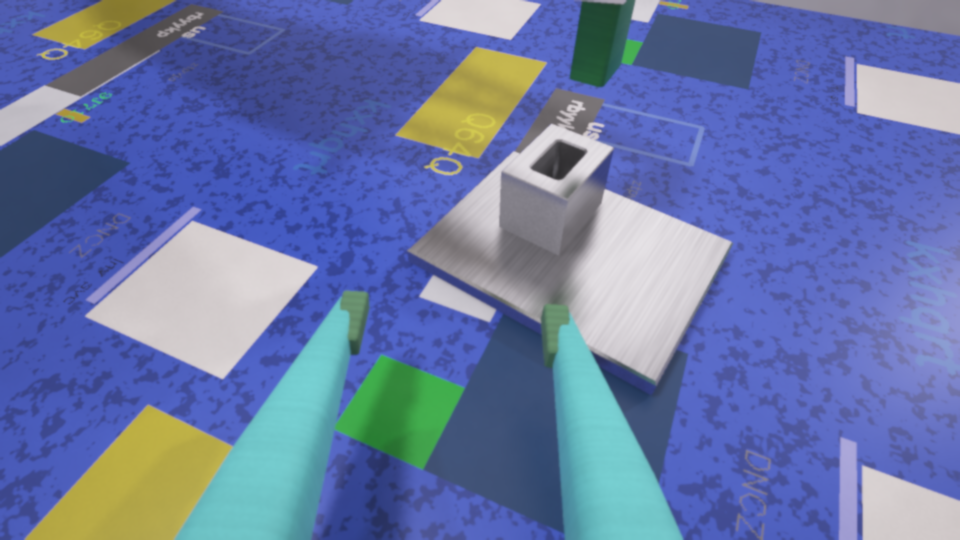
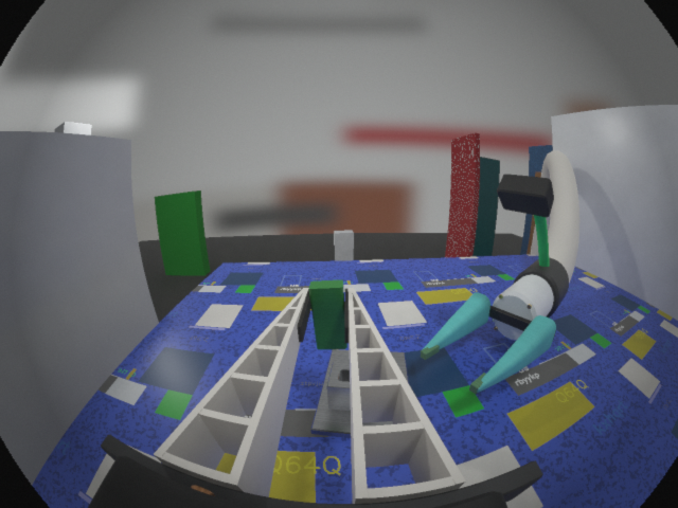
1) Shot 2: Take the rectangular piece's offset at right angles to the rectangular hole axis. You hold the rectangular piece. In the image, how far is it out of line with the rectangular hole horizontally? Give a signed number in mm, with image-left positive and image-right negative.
+14.3 mm
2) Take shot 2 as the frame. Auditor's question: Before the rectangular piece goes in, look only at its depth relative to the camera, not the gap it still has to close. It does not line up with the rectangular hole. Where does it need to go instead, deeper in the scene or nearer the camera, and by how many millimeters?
Nearer the camera, 3.6 mm
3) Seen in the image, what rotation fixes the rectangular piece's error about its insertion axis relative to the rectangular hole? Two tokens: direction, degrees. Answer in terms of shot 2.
clockwise 7
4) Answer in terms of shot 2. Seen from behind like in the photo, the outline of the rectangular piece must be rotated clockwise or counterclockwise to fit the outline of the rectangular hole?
clockwise
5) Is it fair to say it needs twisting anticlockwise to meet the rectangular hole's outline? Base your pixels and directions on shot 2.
No
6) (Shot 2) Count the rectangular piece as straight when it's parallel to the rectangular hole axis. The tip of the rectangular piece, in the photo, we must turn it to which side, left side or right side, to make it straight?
left
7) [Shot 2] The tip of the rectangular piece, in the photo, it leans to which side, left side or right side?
right
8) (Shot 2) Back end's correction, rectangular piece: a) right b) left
a
